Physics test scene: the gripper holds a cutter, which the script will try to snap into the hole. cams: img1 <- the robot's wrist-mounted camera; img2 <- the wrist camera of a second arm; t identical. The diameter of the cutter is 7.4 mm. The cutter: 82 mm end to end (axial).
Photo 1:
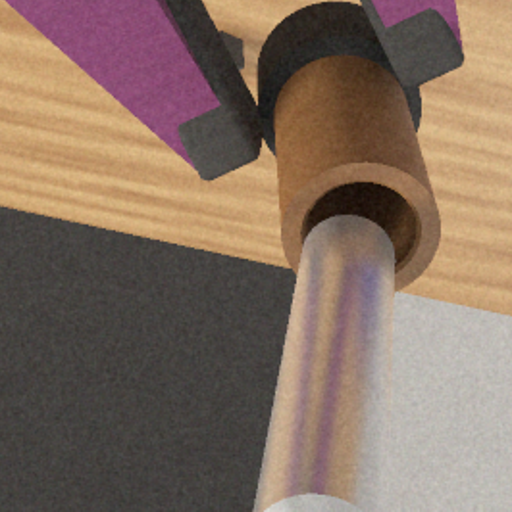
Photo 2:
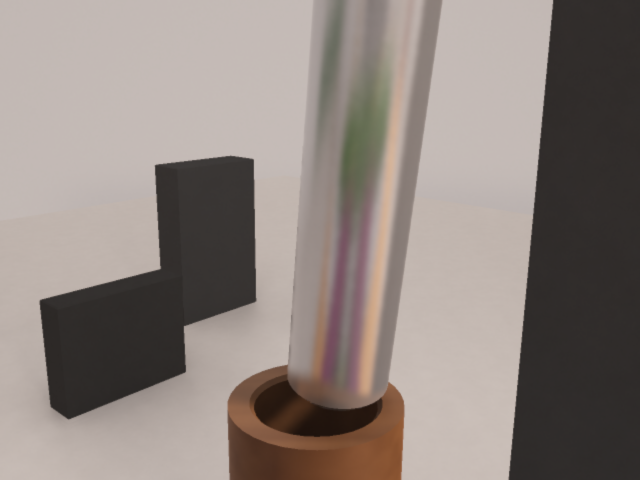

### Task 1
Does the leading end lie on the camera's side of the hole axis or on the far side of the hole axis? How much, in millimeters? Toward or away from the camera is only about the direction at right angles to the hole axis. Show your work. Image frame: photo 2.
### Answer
Photo 2: leading end at (336, 385), hole at (316, 400)
Photo 1: leading end at (348, 253), hole at (361, 233)
Let g be the gap along the axis, d the offset away from photo 2's camera, and s the offset to the right in photo 2
s ≈ 1.5 mm
In photo 2 it looks 1.1 mm out along the axis: 0.88 g + 0.48 d - 0.01 s = 1.1
In photo 1 it looks 1.4 mm out along the axis: 0.52 g + 0.82 d + 0.23 s = 1.4
Solving: g = 0.9 mm, d = 0.7 mm
Answer: far side, 0.7 mm
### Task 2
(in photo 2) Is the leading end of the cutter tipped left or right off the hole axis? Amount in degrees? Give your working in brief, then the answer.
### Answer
Leading end at (336, 385)
20 mm back along its center line: (364, 117)
If it were straight, that would be at (341, 109)
The difference has a component of 22.0 px right
At about 15.63 px/mm, that's 22.0 / 15.63 = 1.4 mm
Its back end leans asin(1.4 / 20) = 4° that way, so its leading end points left
Answer: left, 4°
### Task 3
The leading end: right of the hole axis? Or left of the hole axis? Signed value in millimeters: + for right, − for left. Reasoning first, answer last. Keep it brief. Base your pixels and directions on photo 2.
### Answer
Leading end at (336, 385), hole at (316, 400)
Gap along the axis ≈ 0.9 mm
Pushed straight in, it lands at (336, 396)
Its miss has a component of 20.6 px right
Scale that way ≈ 13.56 px/mm
Offset = 20.6 / 13.56 = 1.5 mm
Answer: 1.5
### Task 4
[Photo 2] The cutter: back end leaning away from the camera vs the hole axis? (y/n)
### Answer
no
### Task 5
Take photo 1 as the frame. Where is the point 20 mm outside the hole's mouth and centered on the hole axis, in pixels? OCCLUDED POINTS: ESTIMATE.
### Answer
(388, 391)
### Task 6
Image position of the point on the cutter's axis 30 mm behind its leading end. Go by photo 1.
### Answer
(324, 482)
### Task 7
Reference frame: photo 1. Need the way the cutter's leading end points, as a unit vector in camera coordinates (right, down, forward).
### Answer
[0.10, -0.29, 0.95]
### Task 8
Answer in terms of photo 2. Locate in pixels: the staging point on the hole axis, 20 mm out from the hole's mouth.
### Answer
(318, 124)
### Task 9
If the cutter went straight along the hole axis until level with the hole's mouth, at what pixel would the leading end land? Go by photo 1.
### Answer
(347, 247)
